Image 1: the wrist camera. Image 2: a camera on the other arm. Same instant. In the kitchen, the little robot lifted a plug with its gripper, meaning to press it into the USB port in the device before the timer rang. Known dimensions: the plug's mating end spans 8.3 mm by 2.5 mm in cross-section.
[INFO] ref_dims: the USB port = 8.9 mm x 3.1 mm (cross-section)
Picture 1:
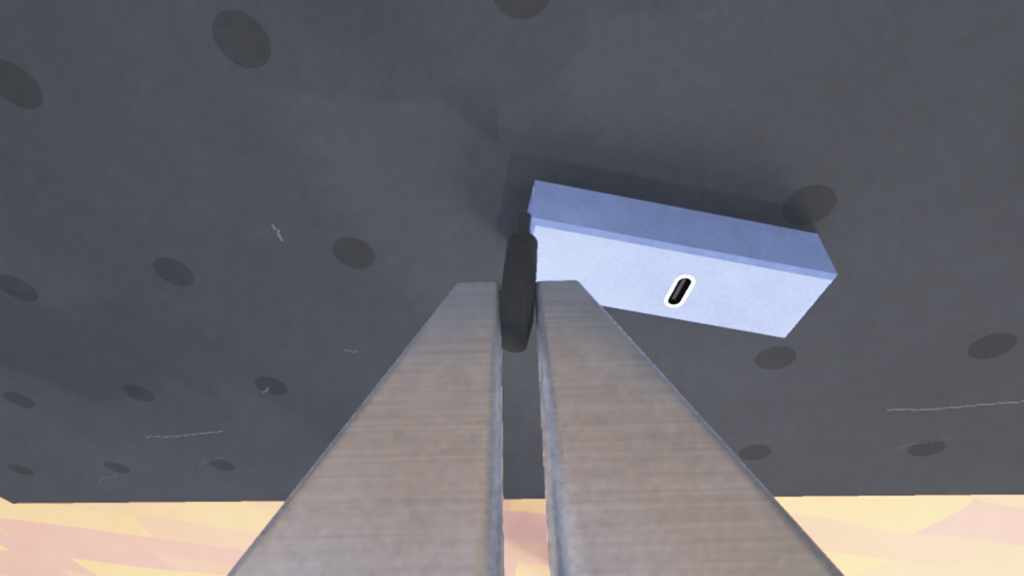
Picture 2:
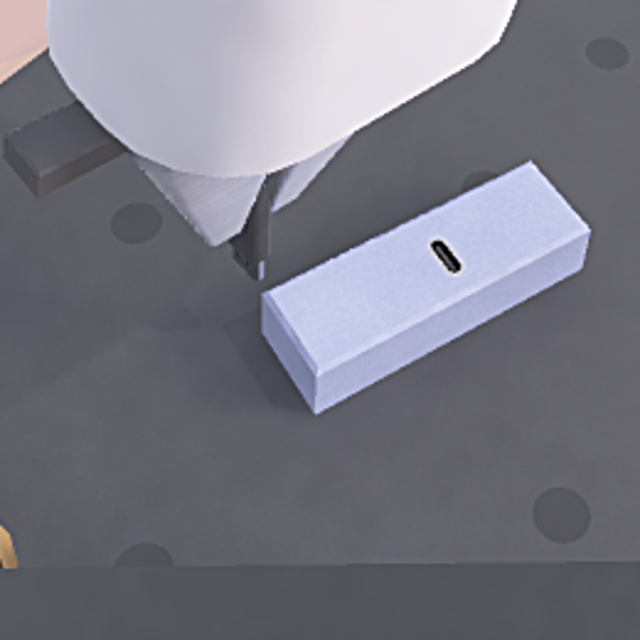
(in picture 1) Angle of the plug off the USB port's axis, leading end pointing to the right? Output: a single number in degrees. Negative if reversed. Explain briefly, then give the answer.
Leading end at (524, 228)
20 mm back along its center line: (517, 304)
If it were straight, that would be at (517, 304)
The difference has a component of 0.0 px to the right
At about 5.96 px/mm, that's 0.0 / 5.96 = 0.0 mm
Its rear end leans asin(0.0 / 20) = 0° that way
Final answer: 0
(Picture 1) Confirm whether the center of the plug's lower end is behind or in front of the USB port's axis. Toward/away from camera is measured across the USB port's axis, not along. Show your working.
Picture 1: leading end at (524, 228), USB port at (679, 291)
Picture 2: leading end at (248, 266), USB port at (446, 256)
Let g be the gap along the axis, d the offset away from picture 1's camera, and s the offset to the right in picture 1
s ≈ -30.3 mm
In picture 1 it looks -17.0 mm out along the axis: 0.72 g + 0.68 d + 0.12 s = -17.0
In picture 2 it looks -6.5 mm out along the axis: 0.59 g - 0.42 d + 0.69 s = -6.5
Solving: g = 5.9 mm, d = -25.9 mm
Final answer: in front
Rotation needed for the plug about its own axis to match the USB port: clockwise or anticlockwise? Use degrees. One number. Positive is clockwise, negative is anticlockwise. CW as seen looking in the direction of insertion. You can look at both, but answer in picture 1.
+10
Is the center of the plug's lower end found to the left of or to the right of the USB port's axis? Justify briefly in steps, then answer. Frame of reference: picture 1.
Leading end at (524, 228), USB port at (679, 291)
Gap along the axis ≈ 6.1 mm
Pushed straight in, it lands at (526, 209)
Its miss has a component of 146.1 px to the left
Scale that way ≈ 4.82 px/mm
Offset = 146.1 / 4.82 = 30.3 mm
Final answer: left
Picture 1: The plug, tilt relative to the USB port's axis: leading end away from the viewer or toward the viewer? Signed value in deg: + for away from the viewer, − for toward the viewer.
0
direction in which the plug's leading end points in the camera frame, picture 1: [0.08, -0.70, 0.71]
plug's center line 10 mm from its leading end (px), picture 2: (247, 235)
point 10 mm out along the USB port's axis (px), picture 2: (449, 226)
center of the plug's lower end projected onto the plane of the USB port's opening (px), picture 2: (249, 284)
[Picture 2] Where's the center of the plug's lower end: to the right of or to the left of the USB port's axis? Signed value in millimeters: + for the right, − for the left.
-39.2
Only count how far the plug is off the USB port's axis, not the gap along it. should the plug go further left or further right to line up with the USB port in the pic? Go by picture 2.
further right
